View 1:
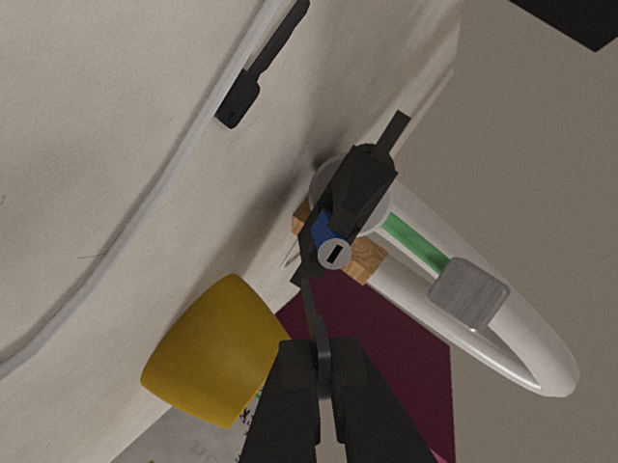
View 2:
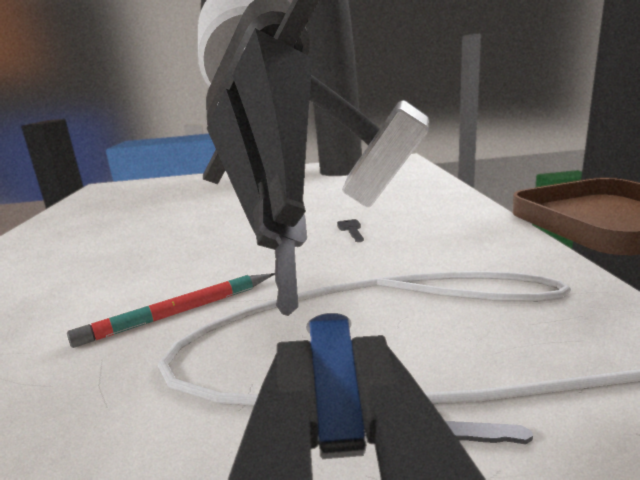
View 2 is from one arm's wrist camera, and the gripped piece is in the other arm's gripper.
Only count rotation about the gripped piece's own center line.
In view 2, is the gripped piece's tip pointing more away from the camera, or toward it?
toward
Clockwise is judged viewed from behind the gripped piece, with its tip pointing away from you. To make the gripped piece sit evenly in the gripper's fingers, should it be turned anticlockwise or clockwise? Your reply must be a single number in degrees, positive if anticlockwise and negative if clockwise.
-0.1
